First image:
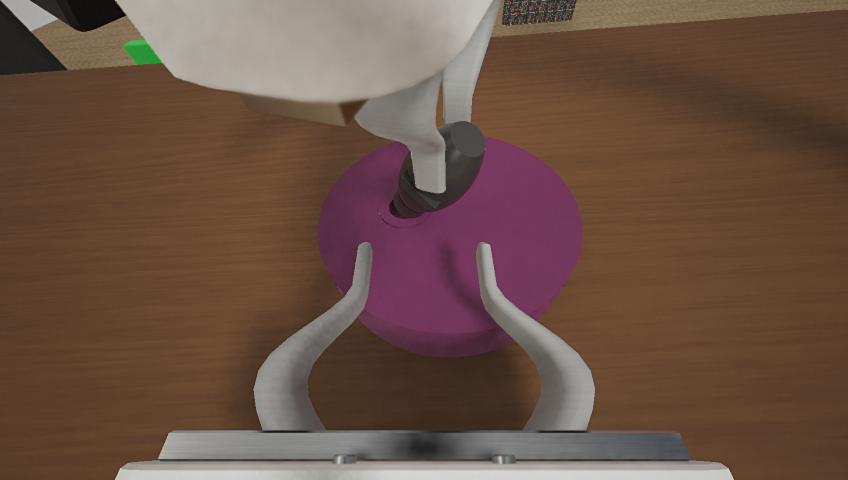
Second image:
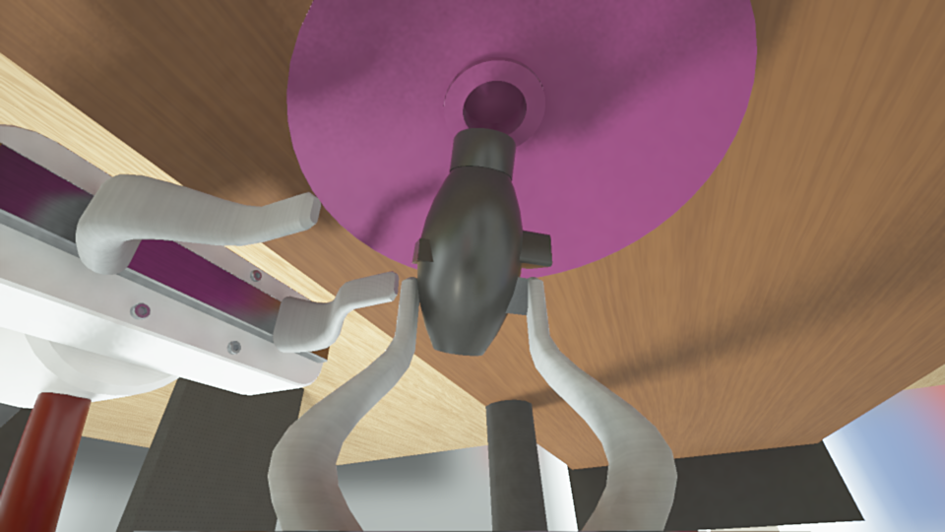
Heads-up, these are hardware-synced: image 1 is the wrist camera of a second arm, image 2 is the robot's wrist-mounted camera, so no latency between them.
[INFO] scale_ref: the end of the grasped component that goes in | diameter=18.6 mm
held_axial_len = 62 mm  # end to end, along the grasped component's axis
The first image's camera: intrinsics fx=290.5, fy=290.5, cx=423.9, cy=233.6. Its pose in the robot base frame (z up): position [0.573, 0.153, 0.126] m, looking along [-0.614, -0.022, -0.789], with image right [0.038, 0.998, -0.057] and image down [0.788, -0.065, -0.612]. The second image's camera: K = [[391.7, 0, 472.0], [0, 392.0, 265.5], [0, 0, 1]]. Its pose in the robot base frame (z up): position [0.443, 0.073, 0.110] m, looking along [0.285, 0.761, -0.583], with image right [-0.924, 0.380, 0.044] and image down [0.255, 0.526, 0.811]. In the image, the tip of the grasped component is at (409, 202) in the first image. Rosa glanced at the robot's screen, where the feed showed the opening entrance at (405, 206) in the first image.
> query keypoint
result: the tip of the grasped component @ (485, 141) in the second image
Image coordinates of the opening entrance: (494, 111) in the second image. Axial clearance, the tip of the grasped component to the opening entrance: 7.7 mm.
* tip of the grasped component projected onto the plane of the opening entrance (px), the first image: (410, 212)
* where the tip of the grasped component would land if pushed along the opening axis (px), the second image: (483, 125)
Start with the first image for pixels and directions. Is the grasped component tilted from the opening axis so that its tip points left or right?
left
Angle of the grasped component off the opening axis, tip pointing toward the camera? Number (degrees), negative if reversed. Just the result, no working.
-24.9
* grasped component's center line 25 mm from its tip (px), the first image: (427, 182)
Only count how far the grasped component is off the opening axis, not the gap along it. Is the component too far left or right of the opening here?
right
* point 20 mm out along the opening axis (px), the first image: (401, 179)
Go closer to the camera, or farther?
Farther.
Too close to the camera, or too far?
Too close.
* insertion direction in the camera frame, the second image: [-0.04, -0.81, 0.58]
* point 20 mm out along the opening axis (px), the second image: (500, 155)
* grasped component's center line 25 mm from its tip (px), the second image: (474, 224)
